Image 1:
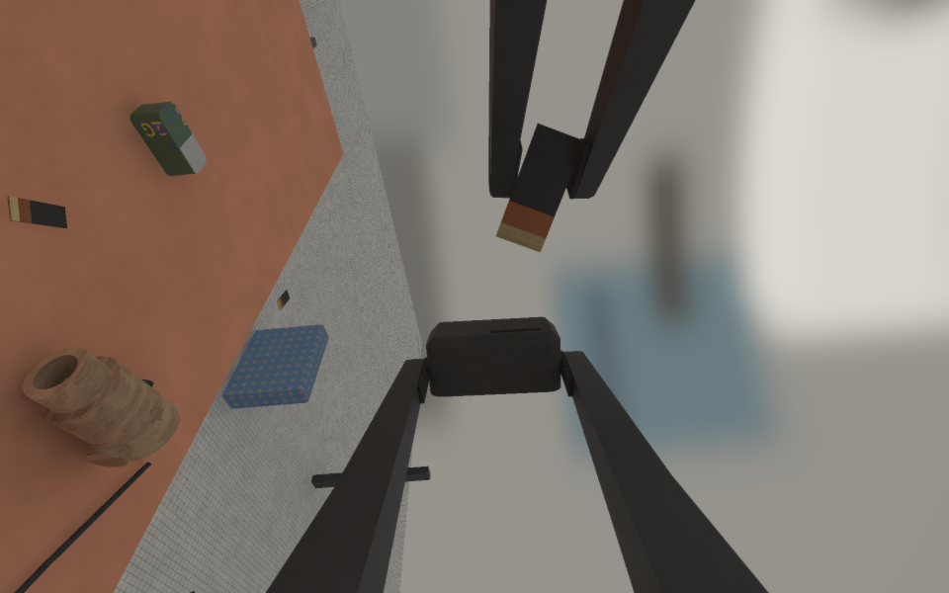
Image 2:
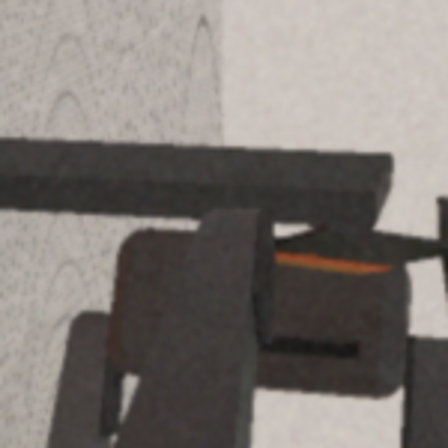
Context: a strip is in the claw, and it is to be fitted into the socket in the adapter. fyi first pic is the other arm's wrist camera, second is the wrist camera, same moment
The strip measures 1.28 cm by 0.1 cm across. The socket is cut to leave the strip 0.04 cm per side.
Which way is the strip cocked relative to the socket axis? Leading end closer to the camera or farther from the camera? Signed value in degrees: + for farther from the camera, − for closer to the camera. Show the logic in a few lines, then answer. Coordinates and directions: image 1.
If it were straight, the strip would be seen about 82° from end-on
It's seen about 82° from end-on
Its back end leans 82 - 82 = 0°
Answer: 0
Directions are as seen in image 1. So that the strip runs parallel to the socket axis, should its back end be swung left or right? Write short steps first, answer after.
Leading end at (518, 244)
30 mm back along its center line: (561, 132)
If it were straight, that would be at (513, 125)
The difference has a component of 47.4 px right
At about 4.02 px/mm, that's 47.4 / 4.02 = 11.8 mm
Its back end leans asin(11.8 / 30) = 23° that way, so its leading end points left
Answer: left
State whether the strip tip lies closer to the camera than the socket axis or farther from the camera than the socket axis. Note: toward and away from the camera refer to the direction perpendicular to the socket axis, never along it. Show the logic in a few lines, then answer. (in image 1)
Leading end at (518, 244), socket at (514, 330)
Gap along the axis ≈ 21.9 mm
Pushed straight in, it lands at (520, 321)
Its miss has a component of 8.4 px farther from the camera
Scale that way ≈ 1.16 px/mm
Offset = 8.4 / 1.16 = 7.2 mm
Answer: farther
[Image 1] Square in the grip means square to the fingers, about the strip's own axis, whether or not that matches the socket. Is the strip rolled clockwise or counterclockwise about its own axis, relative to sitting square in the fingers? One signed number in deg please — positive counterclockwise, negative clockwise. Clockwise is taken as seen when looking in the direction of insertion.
-9
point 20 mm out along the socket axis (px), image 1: (511, 256)
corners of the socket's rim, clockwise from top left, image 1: (489, 330), (539, 327), (540, 330), (489, 332)
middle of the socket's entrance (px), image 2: (299, 346)
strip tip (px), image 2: (300, 261)
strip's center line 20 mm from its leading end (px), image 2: (362, 246)
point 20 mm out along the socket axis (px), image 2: (275, 331)
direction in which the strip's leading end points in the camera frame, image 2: [-0.27, 0.21, 0.94]
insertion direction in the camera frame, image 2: [0.12, 0.28, 0.95]
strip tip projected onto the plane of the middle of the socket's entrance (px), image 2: (323, 286)
